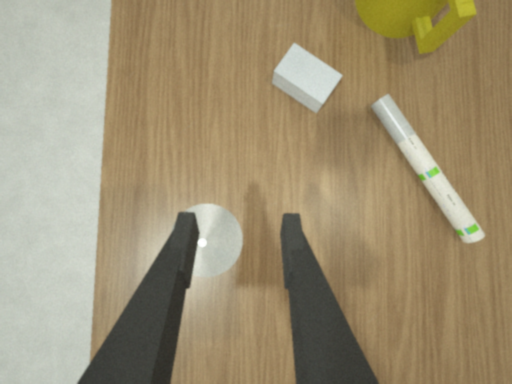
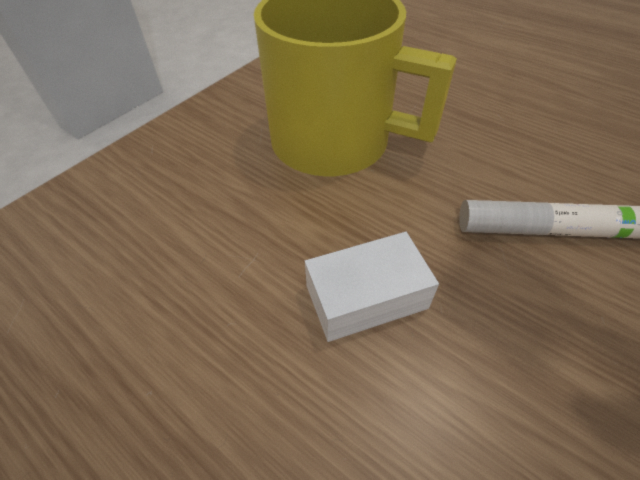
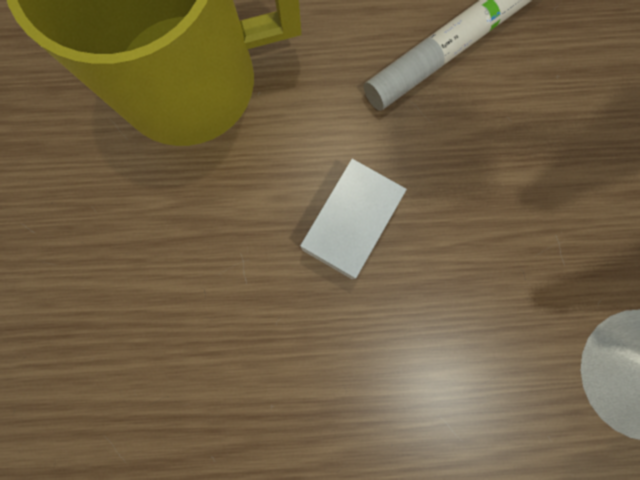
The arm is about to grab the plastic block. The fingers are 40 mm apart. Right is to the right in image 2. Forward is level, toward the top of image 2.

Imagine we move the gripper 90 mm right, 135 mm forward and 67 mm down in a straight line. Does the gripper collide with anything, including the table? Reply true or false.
false
